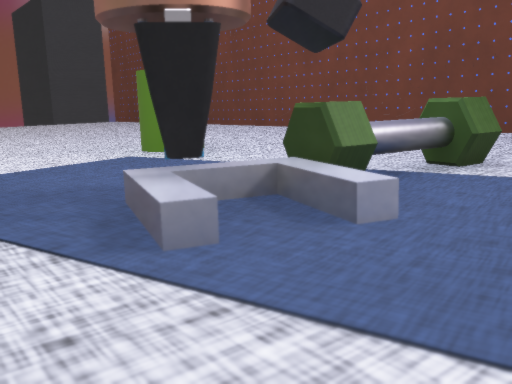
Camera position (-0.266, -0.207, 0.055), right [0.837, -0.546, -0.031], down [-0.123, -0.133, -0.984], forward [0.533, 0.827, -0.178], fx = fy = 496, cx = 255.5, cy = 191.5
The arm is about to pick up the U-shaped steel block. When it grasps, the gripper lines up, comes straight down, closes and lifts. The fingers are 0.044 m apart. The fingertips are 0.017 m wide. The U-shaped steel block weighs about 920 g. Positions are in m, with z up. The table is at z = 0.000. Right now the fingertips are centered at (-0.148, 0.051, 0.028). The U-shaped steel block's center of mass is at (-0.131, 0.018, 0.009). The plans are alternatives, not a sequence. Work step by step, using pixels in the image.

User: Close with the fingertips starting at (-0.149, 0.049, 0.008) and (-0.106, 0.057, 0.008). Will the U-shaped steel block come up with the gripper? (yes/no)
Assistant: Open fingertips: (184, 187) and (241, 177)
Their height above the table: 0.008 m
Way in: a finger hits the U-shaped steel block at (257, 161).
Answer: no

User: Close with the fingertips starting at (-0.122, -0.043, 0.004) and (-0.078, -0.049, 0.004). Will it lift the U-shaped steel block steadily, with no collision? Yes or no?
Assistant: Open fingertips: (328, 215) and (405, 204)
Their height above the table: 0.004 m
Way in: clear.
The fingers overlap it by 0.015 m from their tips.
Width at the pads: 0.022 m
Once gripped, the pads press on it head-on.
Weight: about 920 g
Center of mass: (239, 188), 0.072 m horizontally from the middle of where it's gripped
That's more twist than the pads can resist.
Answer: No
